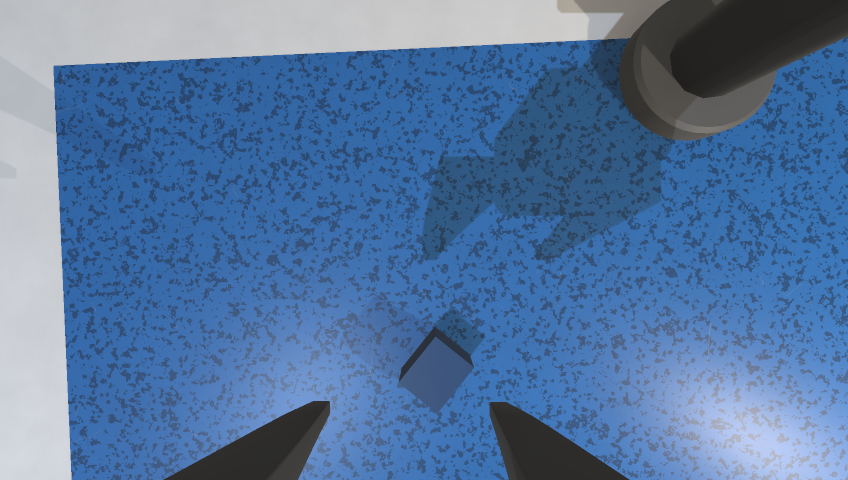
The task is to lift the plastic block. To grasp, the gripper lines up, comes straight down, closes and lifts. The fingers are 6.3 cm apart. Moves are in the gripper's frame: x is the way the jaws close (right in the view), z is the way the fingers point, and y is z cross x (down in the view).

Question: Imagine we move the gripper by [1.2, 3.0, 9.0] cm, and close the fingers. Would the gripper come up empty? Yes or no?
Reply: Yes

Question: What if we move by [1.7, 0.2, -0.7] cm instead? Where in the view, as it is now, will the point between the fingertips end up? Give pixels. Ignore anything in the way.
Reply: [453, 423]

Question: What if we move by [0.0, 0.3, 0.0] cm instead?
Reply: [409, 414]
